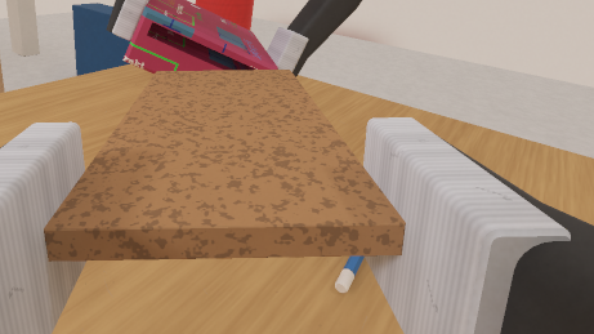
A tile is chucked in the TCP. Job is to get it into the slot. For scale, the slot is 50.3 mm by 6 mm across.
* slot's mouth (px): [206, 54]
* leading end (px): [223, 77]
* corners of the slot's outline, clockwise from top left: [152, 22], [261, 72], [255, 84], [146, 35]
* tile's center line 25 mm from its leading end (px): [223, 95]
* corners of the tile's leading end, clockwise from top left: [156, 71], [289, 69], [289, 82], [157, 84]
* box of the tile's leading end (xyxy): [156, 69, 289, 84]
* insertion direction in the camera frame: [-0.09, -0.35, 0.93]

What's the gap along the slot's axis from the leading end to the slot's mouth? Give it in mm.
Unclear when looking along the axis: about 8 to 26 mm. A side view would settle it.
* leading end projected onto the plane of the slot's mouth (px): [219, 62]
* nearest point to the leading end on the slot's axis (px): [208, 68]
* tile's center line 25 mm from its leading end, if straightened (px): [229, 101]

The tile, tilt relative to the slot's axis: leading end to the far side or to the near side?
far side

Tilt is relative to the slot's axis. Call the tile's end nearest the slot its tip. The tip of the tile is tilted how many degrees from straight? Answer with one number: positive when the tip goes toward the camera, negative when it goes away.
-5°

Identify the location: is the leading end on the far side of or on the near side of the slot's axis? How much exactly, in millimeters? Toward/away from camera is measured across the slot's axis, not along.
4.5 mm to the far side

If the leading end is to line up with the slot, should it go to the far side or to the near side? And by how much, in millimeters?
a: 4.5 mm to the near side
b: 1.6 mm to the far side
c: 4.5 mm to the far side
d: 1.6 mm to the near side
a

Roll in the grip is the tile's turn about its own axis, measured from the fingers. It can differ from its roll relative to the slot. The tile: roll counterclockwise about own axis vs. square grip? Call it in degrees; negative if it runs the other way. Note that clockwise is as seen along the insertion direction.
0

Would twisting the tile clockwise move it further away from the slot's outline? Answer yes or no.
No

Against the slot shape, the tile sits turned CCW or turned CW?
CCW

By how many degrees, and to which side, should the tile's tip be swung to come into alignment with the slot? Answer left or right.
3 degrees, left

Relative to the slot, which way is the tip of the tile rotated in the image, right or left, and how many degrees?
Right, 3 degrees
